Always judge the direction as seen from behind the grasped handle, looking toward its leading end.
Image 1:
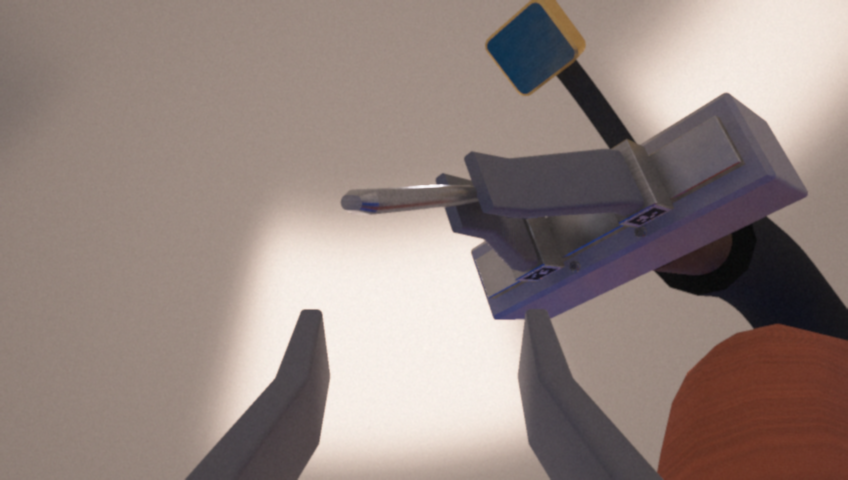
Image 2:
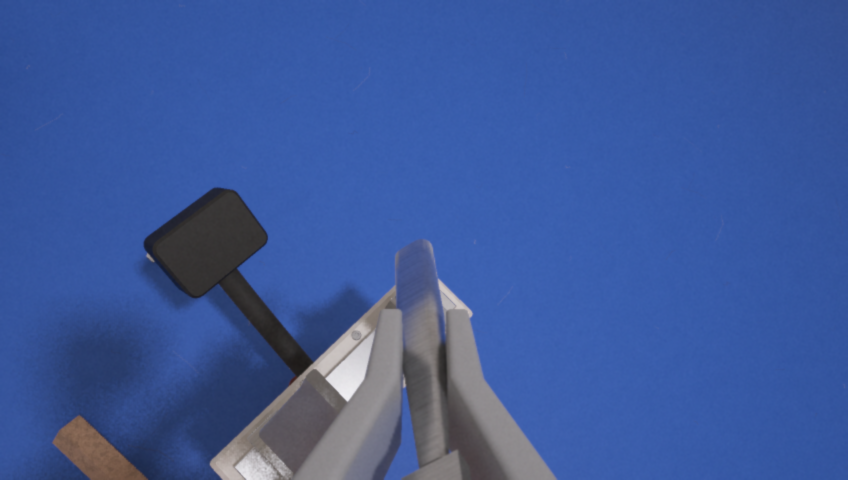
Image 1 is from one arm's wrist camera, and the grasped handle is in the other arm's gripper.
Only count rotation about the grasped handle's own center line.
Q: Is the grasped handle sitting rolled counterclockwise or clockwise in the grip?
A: Counterclockwise
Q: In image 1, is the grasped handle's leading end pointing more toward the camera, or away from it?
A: Toward
